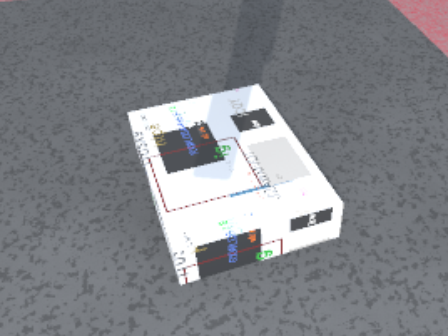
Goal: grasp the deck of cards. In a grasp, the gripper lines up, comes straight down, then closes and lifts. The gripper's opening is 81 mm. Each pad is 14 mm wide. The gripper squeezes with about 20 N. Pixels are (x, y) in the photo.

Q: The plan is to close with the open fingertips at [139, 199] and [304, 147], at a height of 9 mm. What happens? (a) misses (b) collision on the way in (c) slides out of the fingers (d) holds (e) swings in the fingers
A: d
